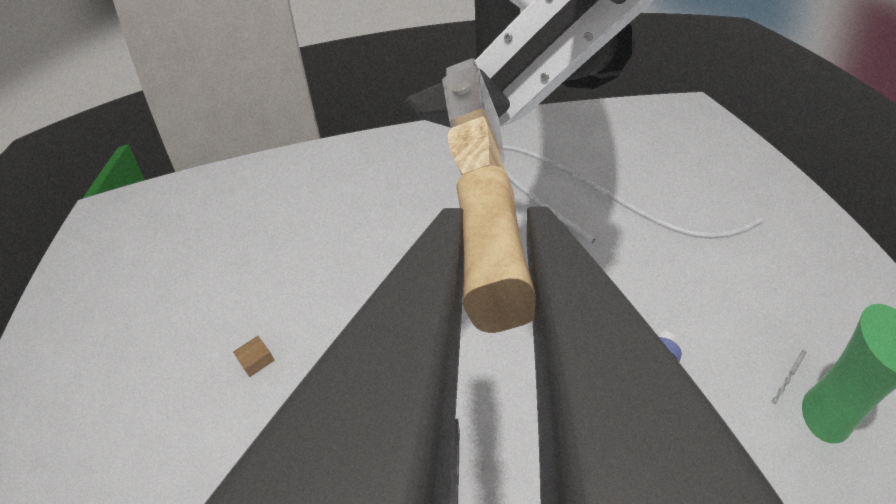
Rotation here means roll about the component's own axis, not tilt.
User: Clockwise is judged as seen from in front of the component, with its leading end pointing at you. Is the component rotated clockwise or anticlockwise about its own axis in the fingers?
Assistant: Clockwise

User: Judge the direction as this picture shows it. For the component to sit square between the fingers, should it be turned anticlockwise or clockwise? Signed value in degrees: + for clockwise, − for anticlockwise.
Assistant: 18

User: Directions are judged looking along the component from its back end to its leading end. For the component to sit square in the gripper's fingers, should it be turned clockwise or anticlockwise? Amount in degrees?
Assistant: 18 degrees clockwise

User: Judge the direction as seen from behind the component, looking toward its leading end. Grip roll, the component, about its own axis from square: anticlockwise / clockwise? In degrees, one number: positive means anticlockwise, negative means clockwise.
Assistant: 18

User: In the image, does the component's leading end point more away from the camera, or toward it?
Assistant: Away
